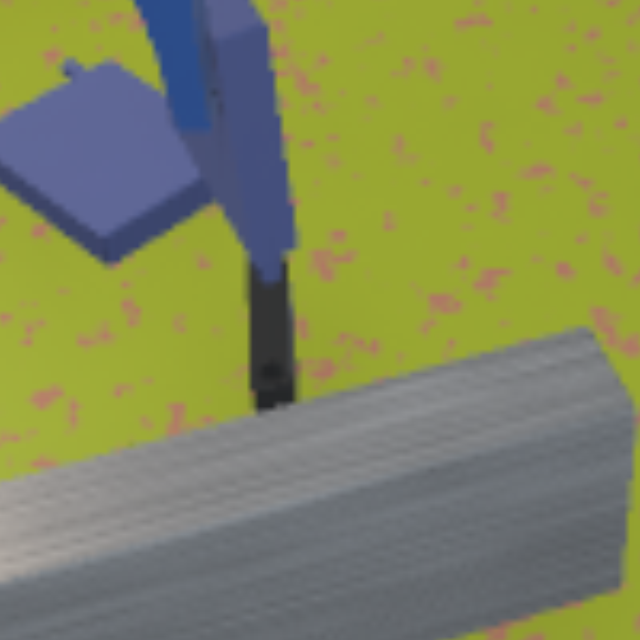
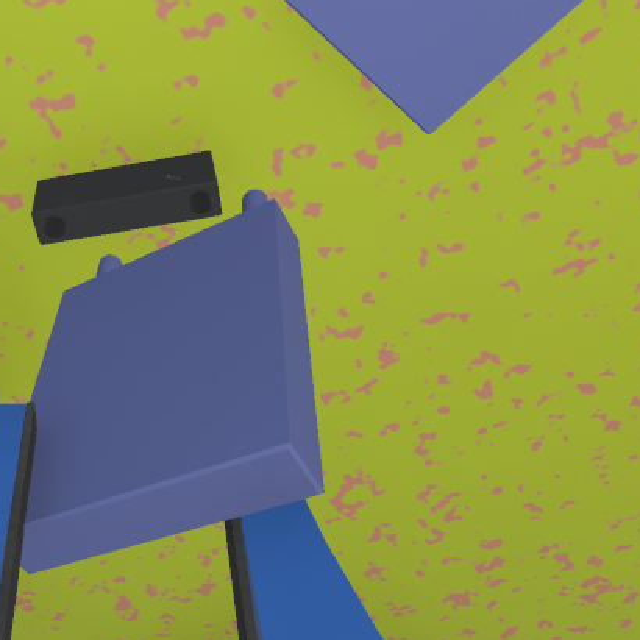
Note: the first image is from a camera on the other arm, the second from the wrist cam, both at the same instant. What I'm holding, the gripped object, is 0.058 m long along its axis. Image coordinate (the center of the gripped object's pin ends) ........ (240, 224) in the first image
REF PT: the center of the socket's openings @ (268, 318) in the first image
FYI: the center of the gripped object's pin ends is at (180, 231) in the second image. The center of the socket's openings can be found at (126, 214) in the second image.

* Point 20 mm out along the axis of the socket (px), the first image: (255, 232)
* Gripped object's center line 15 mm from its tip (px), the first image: (229, 163)
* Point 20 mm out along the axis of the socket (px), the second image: (126, 276)
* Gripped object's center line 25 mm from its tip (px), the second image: (168, 326)
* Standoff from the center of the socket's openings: 0.014 m
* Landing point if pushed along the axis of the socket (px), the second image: (175, 191)
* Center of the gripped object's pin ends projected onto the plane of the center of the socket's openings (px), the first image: (250, 283)

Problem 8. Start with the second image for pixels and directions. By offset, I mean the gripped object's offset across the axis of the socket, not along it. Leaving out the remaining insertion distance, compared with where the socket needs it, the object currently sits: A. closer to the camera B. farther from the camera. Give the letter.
A

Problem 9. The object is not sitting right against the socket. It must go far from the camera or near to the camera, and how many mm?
Far from the camera, by 4 mm.

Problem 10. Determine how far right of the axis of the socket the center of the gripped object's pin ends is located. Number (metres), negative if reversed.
+0.009

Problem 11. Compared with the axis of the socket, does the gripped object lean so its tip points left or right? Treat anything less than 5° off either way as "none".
Right

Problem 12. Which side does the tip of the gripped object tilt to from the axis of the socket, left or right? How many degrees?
7° right

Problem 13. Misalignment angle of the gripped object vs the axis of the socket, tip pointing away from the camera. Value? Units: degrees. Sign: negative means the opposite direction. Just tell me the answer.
-1

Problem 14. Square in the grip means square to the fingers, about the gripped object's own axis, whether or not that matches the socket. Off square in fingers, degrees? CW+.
-32°

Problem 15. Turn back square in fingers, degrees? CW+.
+32°

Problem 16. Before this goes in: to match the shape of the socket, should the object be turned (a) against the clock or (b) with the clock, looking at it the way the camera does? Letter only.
b

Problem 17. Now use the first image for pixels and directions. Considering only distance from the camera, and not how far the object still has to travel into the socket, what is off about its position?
It is too far from the camera

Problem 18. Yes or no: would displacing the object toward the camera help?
Yes
